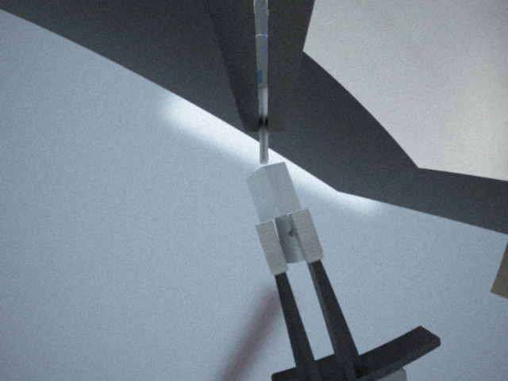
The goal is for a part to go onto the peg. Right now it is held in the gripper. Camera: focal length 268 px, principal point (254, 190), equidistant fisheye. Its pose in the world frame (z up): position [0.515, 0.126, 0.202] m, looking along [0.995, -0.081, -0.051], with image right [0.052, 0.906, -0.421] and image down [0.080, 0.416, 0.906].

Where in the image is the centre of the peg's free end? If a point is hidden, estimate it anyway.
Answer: (264, 161)
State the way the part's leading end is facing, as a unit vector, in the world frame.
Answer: [0.03, -0.69, -0.73]
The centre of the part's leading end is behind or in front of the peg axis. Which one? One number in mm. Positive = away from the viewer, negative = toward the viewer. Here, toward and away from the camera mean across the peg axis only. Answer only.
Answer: -4
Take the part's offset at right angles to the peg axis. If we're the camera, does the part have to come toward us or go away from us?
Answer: away from us
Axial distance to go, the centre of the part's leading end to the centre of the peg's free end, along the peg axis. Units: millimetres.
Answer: 5 mm
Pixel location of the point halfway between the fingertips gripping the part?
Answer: (280, 217)
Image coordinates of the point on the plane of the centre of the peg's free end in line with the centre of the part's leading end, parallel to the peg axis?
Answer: (264, 160)
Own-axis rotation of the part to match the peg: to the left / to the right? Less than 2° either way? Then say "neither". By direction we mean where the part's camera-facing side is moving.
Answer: Left
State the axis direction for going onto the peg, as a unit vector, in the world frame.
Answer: [0.03, -0.43, -0.90]
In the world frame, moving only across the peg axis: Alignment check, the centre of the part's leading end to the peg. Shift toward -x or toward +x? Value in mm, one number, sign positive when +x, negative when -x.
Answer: +4
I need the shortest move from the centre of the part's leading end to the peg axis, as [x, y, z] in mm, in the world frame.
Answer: [3.9, -0.2, 0.2]
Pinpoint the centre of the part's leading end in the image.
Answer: (264, 170)
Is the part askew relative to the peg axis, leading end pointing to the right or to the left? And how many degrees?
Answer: 18° left
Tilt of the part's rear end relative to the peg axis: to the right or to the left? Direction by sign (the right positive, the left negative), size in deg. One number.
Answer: +18
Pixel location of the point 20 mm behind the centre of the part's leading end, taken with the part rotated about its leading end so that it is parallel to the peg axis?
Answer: (265, 214)
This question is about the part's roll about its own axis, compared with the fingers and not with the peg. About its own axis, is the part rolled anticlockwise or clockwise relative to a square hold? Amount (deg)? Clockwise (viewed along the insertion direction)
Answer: 27° clockwise
